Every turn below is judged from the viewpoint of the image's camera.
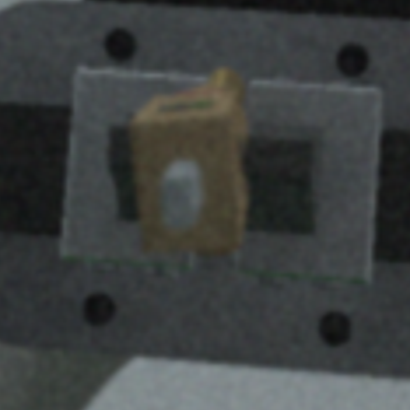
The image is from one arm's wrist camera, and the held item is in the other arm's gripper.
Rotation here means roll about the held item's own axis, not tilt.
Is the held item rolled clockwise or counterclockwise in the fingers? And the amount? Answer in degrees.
counterclockwise, 9 degrees

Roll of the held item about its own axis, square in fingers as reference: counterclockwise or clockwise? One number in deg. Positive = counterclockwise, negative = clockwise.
9
